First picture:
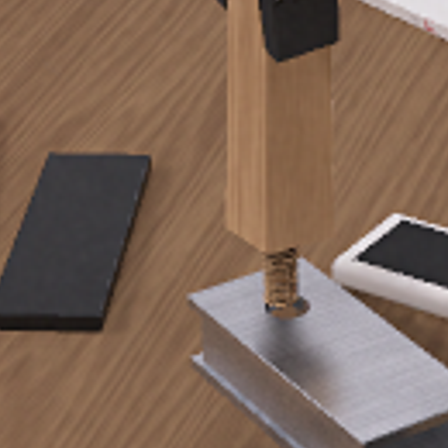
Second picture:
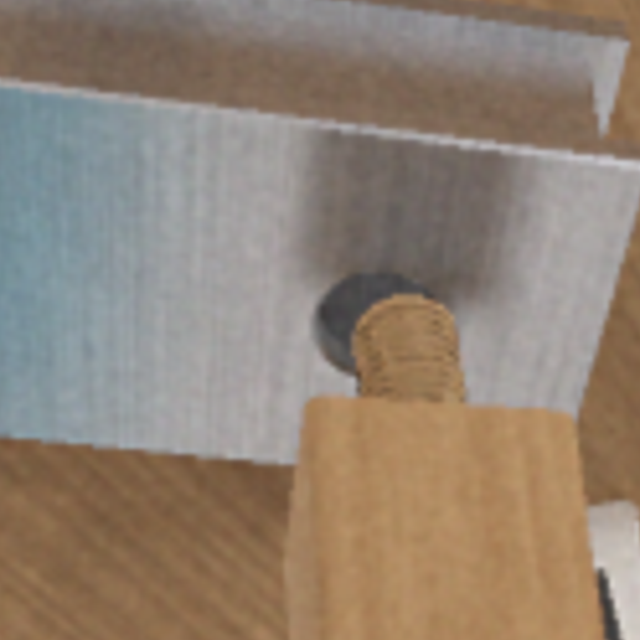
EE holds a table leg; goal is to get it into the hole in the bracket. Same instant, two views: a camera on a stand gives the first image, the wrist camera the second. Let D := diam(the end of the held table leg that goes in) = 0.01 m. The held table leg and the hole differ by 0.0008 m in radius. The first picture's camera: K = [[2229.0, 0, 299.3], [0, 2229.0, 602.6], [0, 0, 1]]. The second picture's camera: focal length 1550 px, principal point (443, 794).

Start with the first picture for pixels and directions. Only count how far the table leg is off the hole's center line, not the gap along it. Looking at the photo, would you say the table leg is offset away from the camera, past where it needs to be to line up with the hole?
Yes
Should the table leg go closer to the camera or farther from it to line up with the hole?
Closer
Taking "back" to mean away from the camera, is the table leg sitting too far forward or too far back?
too far back
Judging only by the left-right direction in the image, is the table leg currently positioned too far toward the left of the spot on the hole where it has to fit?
Yes
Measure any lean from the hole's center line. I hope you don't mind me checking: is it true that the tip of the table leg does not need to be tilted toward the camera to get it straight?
Yes
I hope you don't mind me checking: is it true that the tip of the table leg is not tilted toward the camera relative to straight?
No
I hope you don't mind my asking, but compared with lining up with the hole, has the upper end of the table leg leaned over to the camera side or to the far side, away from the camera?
Far side
